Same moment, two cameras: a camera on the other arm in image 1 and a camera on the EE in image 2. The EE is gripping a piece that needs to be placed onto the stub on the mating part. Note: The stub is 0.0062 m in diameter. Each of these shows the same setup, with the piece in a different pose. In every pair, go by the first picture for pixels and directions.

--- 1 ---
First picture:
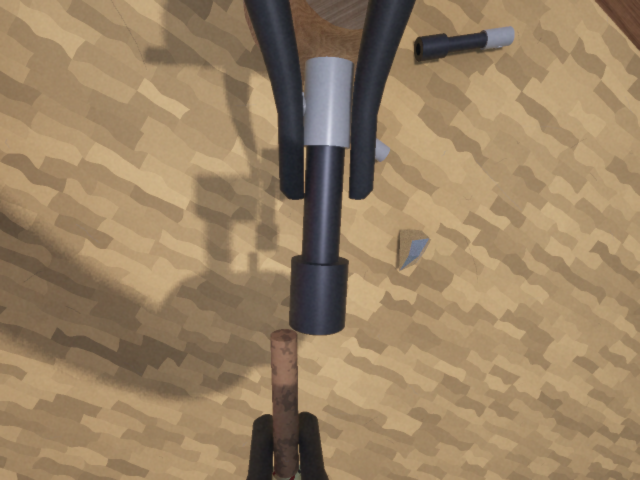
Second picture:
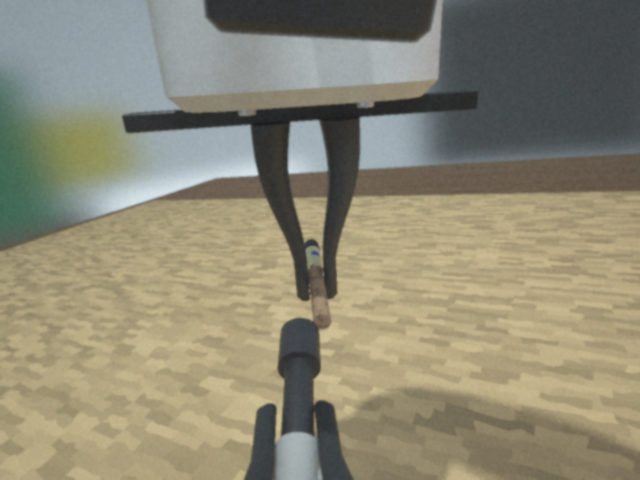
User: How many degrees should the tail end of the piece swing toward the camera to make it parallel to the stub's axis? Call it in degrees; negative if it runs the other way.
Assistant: +5

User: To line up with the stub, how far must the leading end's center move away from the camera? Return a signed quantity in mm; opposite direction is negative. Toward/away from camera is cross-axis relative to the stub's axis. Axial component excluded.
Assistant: -3.3
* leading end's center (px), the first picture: (316, 324)
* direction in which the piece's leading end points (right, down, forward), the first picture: [-0.05, 0.99, 0.15]

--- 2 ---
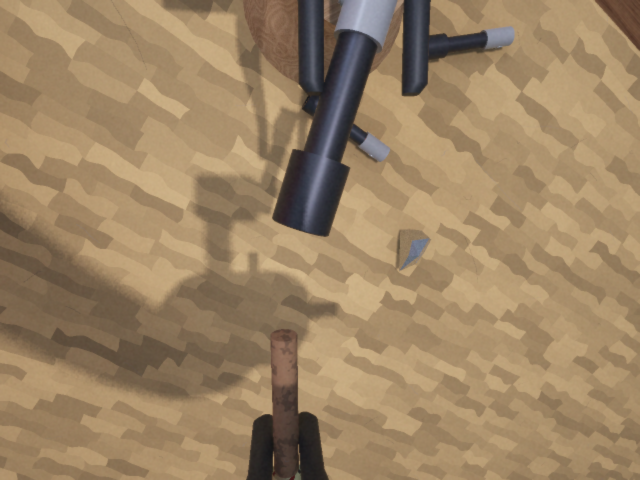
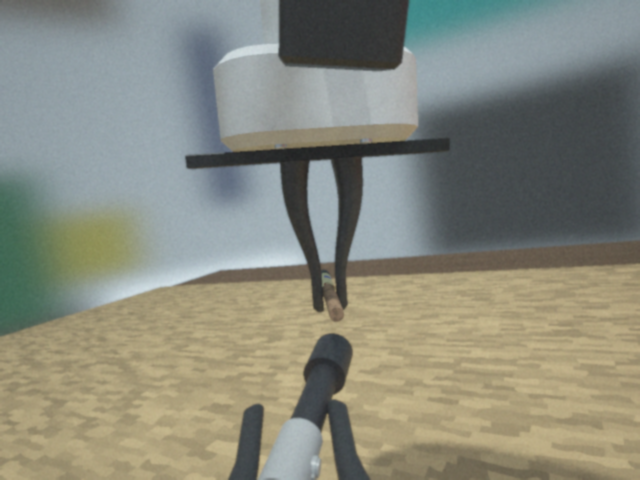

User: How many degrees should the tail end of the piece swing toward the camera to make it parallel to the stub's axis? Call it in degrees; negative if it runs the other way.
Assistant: +5

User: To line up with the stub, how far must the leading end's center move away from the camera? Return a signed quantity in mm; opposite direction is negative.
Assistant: -3.6
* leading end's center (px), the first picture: (300, 227)
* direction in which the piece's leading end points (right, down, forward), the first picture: [-0.30, 0.95, 0.12]

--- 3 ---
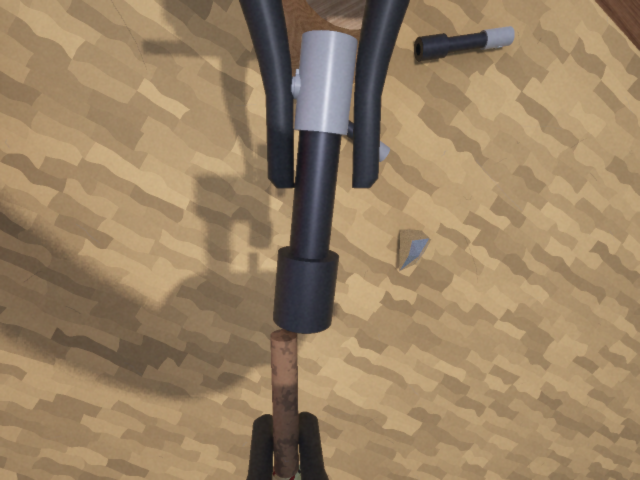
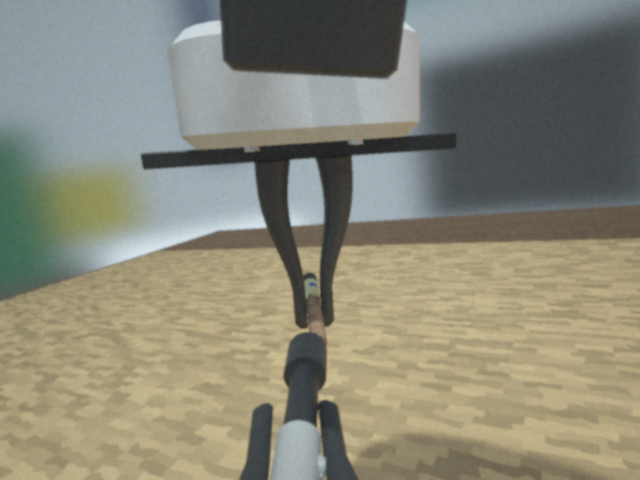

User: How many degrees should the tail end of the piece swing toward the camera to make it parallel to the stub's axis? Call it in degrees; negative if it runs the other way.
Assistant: 0
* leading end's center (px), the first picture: (302, 320)
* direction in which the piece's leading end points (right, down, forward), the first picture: [-0.10, 0.97, 0.23]

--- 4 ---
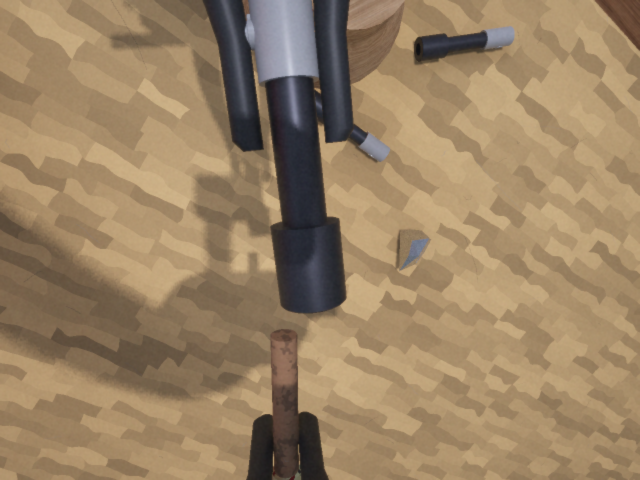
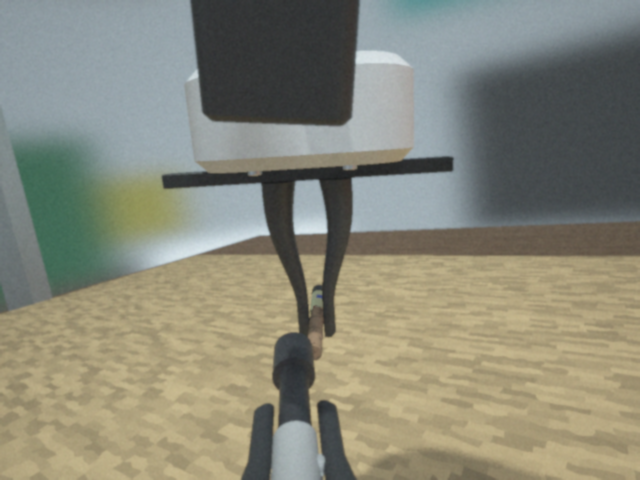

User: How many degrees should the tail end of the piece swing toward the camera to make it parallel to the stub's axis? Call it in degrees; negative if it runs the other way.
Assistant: +1

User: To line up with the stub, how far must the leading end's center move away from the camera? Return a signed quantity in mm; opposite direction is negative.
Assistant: +8.8
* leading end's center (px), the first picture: (313, 300)
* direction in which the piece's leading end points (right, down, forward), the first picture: [0.10, 0.97, 0.22]
